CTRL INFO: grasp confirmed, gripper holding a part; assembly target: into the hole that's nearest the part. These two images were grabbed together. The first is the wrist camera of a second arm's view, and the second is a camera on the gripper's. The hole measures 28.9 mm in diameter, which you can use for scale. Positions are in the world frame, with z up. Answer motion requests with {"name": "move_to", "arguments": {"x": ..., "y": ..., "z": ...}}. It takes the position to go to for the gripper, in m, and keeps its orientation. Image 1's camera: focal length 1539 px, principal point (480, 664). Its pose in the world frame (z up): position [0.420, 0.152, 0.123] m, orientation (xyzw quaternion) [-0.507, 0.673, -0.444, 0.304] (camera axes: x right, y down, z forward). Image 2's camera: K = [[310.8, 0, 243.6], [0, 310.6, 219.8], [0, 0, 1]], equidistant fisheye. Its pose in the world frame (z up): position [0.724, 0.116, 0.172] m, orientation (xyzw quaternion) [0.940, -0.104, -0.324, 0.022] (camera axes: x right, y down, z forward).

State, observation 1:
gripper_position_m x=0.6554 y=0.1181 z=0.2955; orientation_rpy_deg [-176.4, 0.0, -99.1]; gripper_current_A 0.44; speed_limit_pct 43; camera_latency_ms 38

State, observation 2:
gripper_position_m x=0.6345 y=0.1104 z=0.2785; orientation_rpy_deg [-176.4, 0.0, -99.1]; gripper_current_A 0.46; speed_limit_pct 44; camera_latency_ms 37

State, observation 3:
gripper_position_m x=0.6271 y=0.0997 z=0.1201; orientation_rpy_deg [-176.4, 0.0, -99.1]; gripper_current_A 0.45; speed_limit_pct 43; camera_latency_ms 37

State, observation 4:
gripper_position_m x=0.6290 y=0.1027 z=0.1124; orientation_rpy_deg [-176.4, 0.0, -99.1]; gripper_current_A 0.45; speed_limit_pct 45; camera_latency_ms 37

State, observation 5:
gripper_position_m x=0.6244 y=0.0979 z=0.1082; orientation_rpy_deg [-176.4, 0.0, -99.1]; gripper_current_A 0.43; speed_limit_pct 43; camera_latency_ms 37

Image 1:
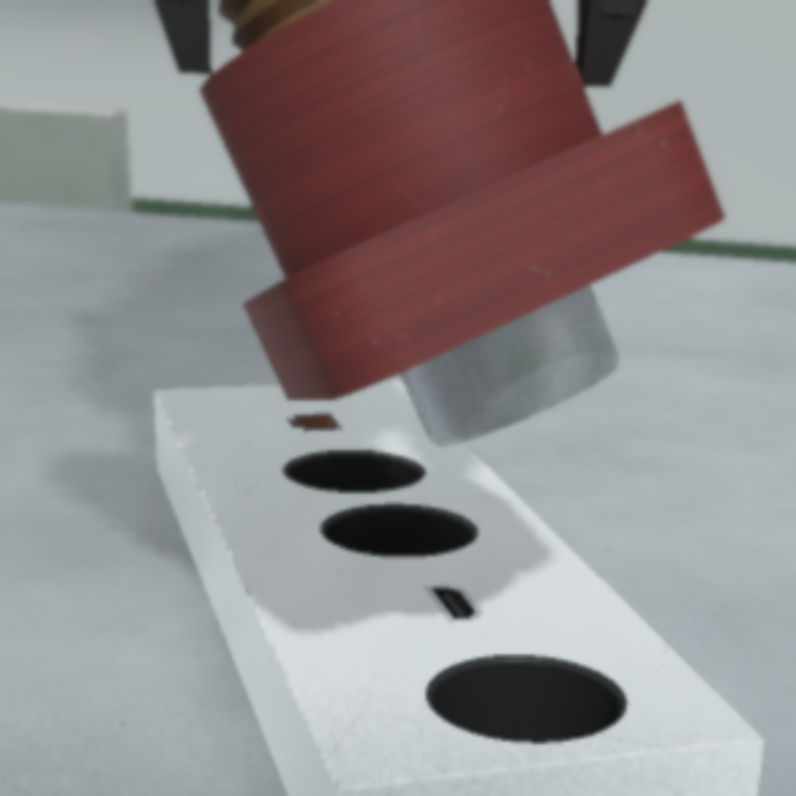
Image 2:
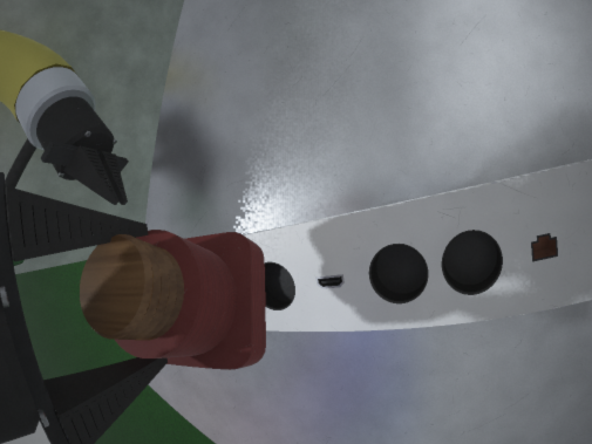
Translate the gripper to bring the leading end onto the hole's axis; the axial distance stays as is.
{"name": "move_to", "arguments": {"x": 0.6258, "y": 0.0949, "z": 0.1082}}
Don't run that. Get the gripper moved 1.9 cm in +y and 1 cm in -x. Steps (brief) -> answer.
Now at x=0.6244 y=0.0979 z=0.1082
Move by x=-0.0100 y=0.0190 z=0.0000
x: 0.6244 - 0.0100 = 0.6144
y: 0.0979 + 0.0190 = 0.1169
z: 0.1082 + 0.0000 = 0.1082
So: {"name": "move_to", "arguments": {"x": 0.6144, "y": 0.1169, "z": 0.1082}}
